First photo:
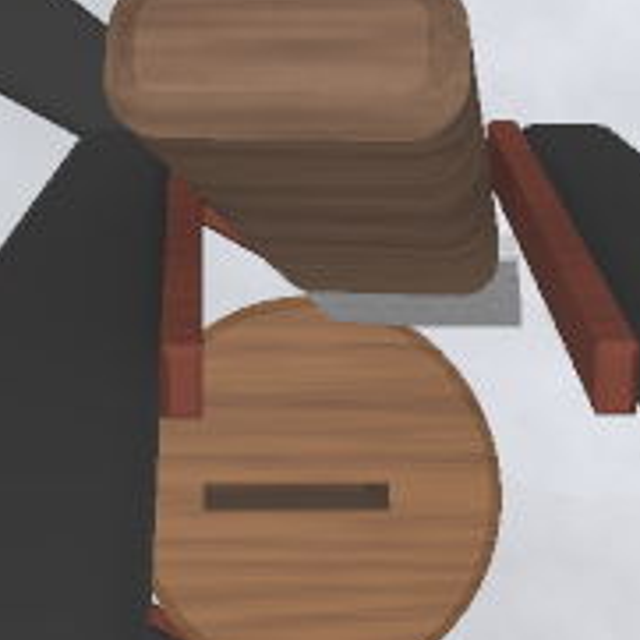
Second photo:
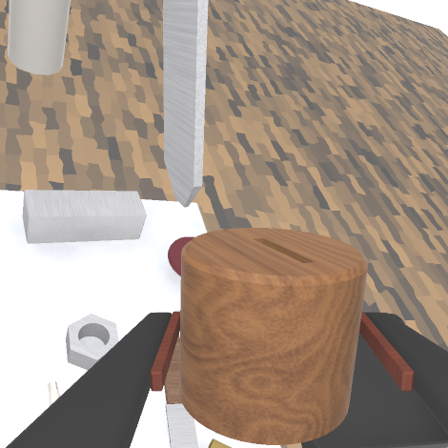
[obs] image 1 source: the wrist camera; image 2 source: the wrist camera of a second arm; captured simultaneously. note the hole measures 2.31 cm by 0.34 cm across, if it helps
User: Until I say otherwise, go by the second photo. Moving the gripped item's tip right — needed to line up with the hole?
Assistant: Yes
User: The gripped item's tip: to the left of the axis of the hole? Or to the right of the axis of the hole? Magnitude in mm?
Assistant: 26.0 mm left
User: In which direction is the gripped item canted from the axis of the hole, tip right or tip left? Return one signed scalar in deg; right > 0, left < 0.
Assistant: -1
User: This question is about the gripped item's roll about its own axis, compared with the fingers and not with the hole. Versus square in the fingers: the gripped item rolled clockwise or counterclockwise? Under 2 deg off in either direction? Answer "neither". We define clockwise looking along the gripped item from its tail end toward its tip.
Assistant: Clockwise
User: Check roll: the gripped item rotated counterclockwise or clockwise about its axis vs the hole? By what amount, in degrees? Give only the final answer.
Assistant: 3 deg clockwise
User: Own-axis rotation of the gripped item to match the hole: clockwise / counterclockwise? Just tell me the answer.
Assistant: Counterclockwise
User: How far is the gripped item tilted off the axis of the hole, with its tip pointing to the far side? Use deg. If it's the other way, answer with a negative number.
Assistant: 11
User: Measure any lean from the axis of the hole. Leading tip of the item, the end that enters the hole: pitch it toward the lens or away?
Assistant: Toward the lens
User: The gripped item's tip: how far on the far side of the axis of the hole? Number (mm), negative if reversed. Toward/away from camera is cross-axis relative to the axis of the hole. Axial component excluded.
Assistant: 4.0
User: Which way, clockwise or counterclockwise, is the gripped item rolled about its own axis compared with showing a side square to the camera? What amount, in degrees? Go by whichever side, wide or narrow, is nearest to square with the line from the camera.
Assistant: 20 deg counterclockwise
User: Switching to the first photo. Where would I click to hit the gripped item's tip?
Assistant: (430, 322)
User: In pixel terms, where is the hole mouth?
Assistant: (296, 496)
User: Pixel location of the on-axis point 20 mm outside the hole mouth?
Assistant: (304, 508)
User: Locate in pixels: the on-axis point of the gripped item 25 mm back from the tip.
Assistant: (416, 297)
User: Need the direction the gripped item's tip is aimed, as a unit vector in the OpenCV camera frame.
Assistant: [0.20, 0.31, 0.93]
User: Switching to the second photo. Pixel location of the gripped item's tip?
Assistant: (181, 202)
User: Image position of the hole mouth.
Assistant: (281, 249)
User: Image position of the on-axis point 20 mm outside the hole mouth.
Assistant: (287, 170)
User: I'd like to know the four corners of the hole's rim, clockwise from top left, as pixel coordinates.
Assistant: (252, 239), (263, 238), (314, 261), (303, 263)
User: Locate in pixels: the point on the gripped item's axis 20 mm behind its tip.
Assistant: (182, 123)
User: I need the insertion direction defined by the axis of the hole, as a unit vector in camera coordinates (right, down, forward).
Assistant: [-0.05, 0.96, 0.29]
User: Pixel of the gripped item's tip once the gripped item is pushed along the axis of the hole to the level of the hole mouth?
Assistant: (180, 240)
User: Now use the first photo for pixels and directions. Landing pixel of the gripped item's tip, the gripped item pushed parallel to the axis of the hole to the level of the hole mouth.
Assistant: (420, 324)
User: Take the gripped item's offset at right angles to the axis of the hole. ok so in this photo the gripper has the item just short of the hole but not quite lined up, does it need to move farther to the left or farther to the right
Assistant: farther to the left
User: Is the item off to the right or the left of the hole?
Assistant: It's off to the right.
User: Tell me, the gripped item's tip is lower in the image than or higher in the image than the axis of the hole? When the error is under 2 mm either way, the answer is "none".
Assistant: Higher
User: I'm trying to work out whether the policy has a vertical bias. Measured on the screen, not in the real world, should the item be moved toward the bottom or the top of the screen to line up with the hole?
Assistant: Bottom
